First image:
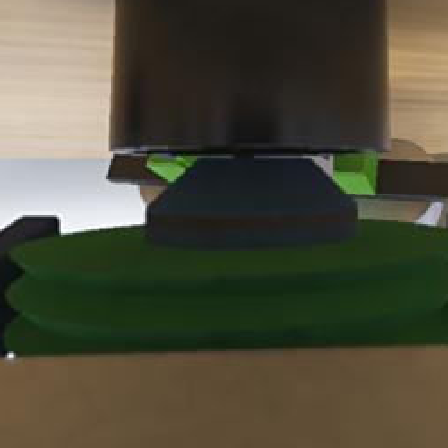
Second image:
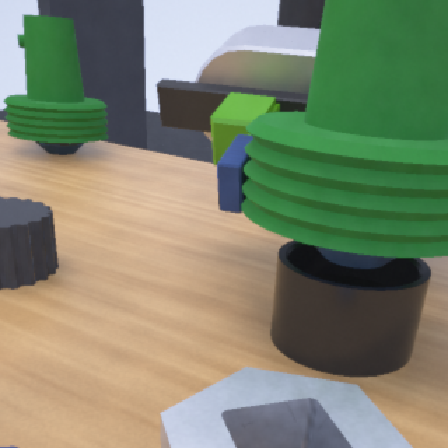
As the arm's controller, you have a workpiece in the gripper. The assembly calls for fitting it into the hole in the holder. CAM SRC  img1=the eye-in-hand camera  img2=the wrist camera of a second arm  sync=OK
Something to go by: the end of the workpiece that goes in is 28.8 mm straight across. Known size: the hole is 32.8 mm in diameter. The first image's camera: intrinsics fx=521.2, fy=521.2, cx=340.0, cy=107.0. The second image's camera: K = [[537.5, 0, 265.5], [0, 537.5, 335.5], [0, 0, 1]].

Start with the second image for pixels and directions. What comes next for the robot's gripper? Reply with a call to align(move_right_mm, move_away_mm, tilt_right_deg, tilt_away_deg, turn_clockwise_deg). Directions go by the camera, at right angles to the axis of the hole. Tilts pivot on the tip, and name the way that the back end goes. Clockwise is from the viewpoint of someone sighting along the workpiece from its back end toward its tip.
align(0.0, 0.0, 0, 0, 0)
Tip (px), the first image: [255, 158]
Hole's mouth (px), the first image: [255, 152]
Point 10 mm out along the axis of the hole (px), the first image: [254, 224]
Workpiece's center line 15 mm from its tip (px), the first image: [254, 267]
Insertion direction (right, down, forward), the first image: [-0.01, -0.99, 0.12]
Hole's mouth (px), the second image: [353, 260]
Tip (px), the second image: [354, 256]
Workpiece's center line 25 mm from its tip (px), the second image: [371, 153]
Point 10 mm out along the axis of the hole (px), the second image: [360, 220]
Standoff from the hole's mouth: 0.8 mm
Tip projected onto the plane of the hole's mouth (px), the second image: [353, 260]
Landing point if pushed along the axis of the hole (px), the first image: [255, 152]
